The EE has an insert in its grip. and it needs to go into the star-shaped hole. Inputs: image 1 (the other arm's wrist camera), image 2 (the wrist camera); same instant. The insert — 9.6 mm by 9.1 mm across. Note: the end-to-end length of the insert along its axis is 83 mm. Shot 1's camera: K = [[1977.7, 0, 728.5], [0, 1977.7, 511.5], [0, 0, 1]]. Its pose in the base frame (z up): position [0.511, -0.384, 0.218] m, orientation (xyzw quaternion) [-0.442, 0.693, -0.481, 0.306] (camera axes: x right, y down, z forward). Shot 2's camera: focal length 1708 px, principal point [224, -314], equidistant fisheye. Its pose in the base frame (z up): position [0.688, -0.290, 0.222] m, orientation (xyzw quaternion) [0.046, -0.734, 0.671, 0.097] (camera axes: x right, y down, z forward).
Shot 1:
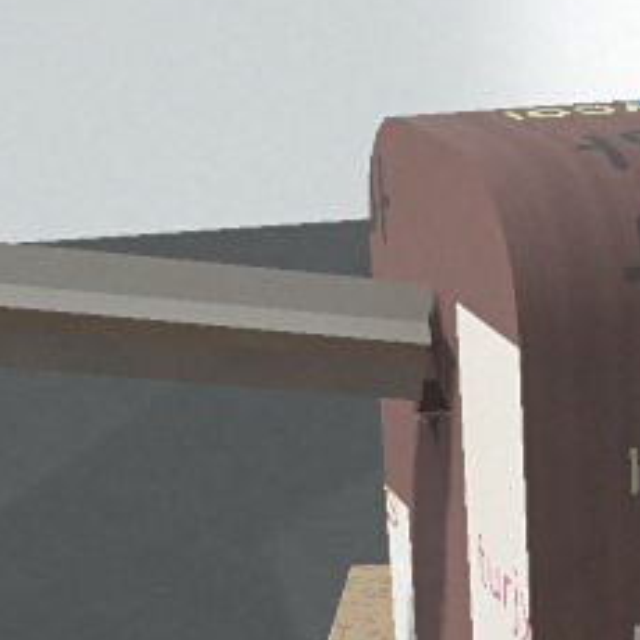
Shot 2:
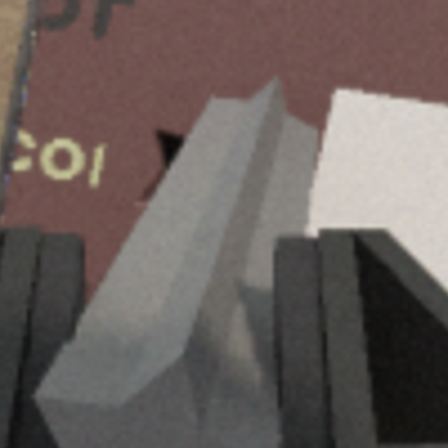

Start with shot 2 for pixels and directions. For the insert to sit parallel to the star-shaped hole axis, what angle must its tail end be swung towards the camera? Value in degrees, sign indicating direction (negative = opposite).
-12
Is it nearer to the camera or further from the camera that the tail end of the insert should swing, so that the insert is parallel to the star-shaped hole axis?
further
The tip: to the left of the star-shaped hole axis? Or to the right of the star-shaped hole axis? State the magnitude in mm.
5.7 mm right
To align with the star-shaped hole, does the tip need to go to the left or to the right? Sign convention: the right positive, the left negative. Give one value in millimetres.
-5.7
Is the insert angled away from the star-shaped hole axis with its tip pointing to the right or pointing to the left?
right
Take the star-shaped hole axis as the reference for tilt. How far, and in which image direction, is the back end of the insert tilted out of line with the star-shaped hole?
6° to the left
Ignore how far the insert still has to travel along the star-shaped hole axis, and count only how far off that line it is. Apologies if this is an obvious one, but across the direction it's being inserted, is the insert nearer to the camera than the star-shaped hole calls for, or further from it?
nearer
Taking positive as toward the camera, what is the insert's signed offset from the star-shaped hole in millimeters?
+3.7 mm
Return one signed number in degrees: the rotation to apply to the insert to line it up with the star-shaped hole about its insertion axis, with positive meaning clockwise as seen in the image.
12
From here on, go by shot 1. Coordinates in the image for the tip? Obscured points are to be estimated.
[422, 342]
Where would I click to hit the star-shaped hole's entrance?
[427, 391]
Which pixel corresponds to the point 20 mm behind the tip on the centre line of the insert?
[172, 319]
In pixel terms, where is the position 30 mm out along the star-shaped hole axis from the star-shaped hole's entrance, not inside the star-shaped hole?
[63, 437]
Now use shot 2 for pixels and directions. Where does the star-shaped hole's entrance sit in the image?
[200, 176]
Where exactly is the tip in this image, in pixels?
[259, 131]
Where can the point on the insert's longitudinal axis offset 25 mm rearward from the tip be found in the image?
[241, 186]
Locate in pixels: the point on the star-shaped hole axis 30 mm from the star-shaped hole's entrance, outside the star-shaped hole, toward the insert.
[222, 333]
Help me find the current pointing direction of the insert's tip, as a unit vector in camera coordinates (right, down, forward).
[0.07, 0.10, 0.99]
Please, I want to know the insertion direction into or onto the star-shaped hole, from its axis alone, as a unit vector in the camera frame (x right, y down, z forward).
[-0.06, -0.10, 0.99]
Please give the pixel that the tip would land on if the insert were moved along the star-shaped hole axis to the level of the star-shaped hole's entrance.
[258, 126]
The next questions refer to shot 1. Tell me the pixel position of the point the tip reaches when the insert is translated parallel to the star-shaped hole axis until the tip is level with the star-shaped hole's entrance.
[437, 340]
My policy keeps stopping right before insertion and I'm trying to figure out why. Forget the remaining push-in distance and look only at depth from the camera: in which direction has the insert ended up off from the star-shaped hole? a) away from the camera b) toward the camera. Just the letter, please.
b
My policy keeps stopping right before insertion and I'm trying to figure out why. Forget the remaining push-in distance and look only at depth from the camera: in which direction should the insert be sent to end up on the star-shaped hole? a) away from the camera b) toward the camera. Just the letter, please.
a
